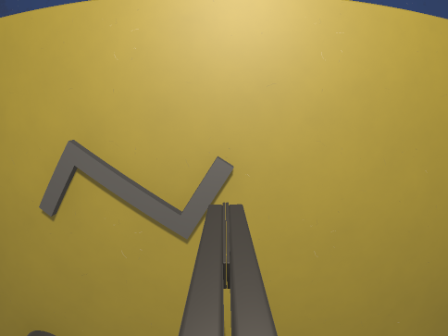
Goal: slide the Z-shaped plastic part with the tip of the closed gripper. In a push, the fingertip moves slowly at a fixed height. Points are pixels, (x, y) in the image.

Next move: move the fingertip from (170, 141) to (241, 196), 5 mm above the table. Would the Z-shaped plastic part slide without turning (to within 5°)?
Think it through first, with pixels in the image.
In the image, it goes mostly right.
The center of mass is at (127, 189).
The push's line passes above the center of mass.
Pushing right, above the center of mass, turns it clockwise.
Answer: No
